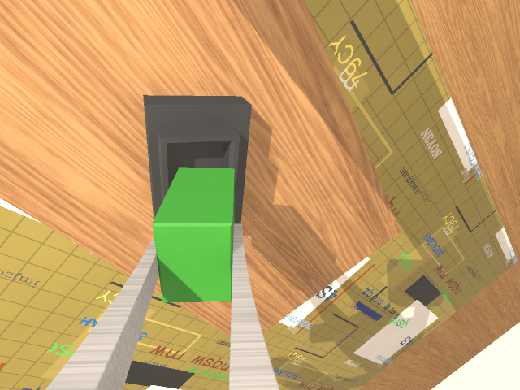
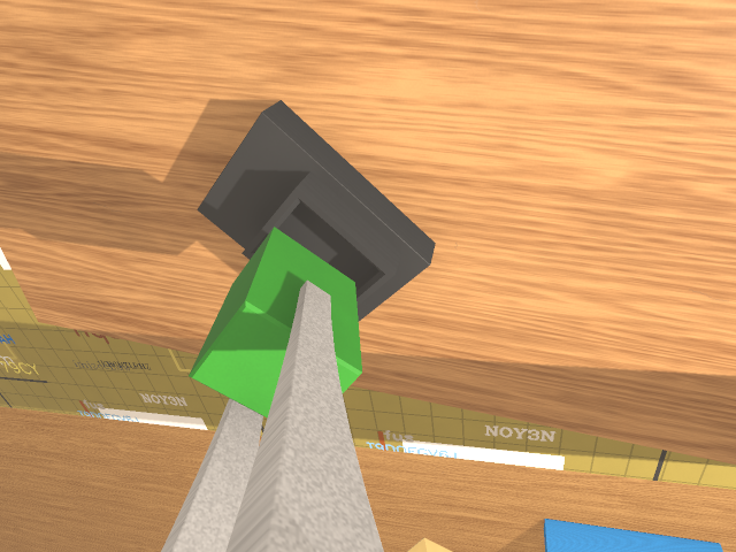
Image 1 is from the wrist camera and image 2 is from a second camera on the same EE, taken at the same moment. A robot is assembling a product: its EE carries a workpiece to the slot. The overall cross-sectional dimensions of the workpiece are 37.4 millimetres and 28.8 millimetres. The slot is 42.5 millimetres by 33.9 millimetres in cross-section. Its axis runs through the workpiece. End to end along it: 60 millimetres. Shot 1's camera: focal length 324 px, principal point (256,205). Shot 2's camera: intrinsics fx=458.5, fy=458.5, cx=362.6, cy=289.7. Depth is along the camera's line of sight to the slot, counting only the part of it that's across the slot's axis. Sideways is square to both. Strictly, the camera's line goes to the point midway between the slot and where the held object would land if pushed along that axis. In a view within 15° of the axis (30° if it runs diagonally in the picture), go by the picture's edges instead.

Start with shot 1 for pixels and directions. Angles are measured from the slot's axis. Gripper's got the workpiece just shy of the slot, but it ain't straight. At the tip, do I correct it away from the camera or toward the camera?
Toward
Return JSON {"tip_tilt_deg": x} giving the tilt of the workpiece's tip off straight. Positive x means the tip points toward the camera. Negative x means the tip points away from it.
{"tip_tilt_deg": -13}
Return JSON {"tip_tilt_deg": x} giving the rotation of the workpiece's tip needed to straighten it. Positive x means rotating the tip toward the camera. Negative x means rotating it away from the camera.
{"tip_tilt_deg": 13}
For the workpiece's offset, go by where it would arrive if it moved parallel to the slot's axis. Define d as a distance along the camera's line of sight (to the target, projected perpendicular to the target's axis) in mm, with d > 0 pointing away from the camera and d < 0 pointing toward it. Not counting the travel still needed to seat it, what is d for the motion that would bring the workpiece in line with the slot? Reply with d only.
-3.1
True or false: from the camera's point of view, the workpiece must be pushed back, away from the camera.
False
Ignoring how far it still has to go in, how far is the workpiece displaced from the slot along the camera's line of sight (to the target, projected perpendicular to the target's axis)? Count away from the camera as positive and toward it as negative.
+3.1 mm
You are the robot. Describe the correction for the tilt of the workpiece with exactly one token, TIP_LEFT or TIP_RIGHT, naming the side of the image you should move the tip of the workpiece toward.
TIP_LEFT
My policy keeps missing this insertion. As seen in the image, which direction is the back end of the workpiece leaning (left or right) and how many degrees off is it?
Left, 14 degrees
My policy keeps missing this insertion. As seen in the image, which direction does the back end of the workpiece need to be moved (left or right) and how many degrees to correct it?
Right, 14 degrees
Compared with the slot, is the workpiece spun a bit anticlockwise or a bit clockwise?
anticlockwise
